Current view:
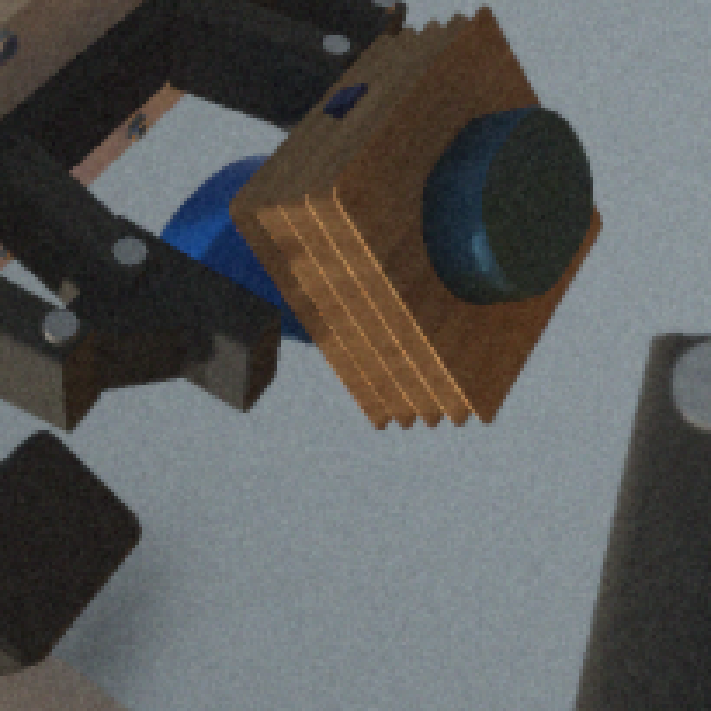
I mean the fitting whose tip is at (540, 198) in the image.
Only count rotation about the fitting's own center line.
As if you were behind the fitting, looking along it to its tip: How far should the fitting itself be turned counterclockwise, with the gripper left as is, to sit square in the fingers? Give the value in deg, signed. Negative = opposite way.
+2
